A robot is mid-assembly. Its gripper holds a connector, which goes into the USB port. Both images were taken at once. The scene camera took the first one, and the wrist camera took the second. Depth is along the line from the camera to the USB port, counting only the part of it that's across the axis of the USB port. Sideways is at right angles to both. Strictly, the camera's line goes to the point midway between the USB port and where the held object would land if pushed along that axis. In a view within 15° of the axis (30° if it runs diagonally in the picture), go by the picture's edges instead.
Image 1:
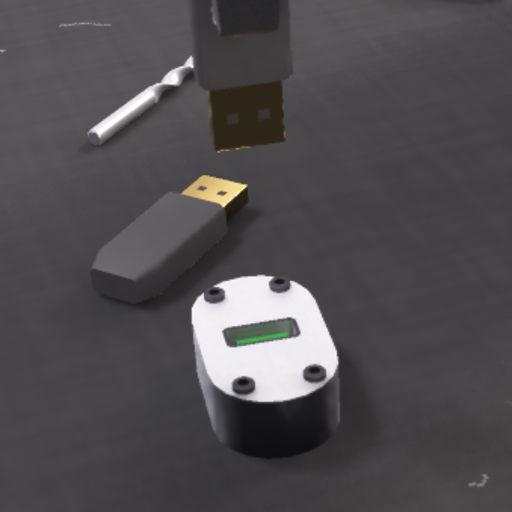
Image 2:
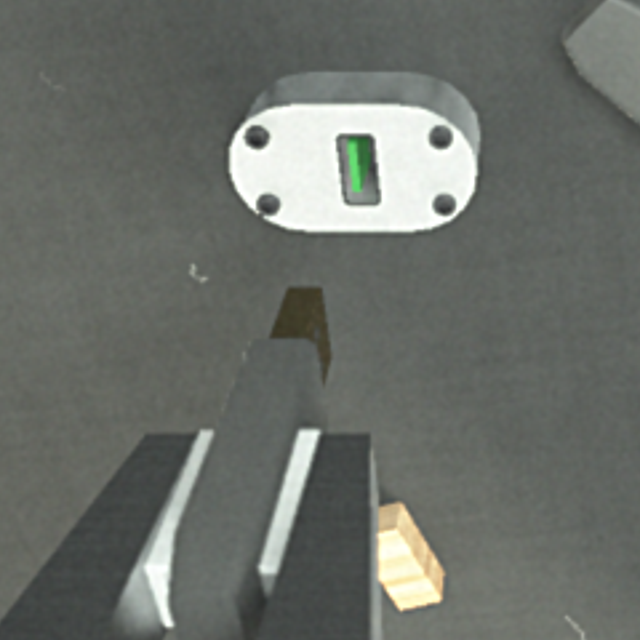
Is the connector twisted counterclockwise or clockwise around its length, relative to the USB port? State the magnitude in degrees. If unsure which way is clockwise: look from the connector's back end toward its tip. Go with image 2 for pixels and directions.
0°
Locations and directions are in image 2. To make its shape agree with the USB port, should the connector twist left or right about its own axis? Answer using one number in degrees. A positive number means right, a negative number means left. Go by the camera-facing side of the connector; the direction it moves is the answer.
0
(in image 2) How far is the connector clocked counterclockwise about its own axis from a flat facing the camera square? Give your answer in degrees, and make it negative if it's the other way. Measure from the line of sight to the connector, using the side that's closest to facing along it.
20
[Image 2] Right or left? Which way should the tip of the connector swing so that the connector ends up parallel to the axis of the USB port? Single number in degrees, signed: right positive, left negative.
0
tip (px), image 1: (248, 141)
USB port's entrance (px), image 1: (261, 332)
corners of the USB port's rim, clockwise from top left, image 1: (225, 330), (291, 319), (297, 334), (230, 345)
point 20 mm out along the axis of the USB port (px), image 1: (254, 240)
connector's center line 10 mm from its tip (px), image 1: (244, 86)
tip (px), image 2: (310, 322)
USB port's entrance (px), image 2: (358, 170)
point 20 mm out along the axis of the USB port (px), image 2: (337, 237)
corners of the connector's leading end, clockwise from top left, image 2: (287, 285), (322, 285), (332, 357), (299, 357)
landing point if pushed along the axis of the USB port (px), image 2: (358, 171)
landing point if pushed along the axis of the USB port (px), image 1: (262, 332)
